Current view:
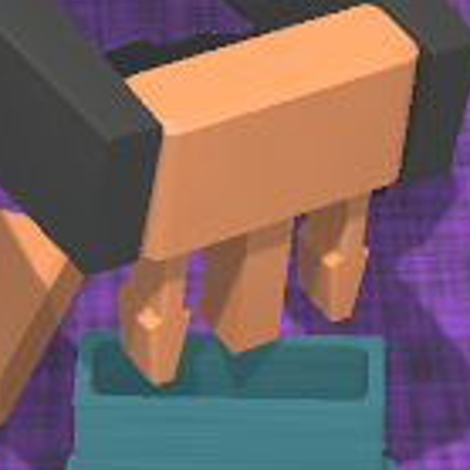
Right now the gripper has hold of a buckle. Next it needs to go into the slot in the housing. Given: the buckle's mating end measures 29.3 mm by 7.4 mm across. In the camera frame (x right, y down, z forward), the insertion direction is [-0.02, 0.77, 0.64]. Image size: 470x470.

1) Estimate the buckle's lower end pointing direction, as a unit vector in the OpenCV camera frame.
[-0.11, 0.77, 0.63]

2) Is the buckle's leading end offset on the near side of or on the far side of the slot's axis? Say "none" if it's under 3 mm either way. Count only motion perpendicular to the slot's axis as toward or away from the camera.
Far side

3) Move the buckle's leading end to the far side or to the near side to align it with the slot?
Near side

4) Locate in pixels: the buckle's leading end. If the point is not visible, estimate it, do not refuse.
[237, 329]

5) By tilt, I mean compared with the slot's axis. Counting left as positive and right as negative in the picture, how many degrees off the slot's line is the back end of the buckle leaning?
-5°

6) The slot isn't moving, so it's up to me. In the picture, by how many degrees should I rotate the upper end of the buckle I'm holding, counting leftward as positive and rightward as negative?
5°

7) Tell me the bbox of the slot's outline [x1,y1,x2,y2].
[88, 340, 369, 400]

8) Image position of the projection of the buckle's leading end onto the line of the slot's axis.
[230, 361]

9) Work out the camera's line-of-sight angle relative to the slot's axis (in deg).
47°

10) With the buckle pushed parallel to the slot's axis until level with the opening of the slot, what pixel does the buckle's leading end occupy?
[237, 338]

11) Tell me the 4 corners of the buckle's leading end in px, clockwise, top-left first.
[119, 344], [317, 275], [353, 314], [153, 386]

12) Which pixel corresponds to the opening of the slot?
[230, 370]

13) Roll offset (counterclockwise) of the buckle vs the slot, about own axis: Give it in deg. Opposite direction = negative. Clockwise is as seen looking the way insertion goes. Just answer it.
34

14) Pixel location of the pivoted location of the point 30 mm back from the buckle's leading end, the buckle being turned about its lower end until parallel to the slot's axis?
[237, 119]

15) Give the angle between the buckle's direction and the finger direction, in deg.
88°
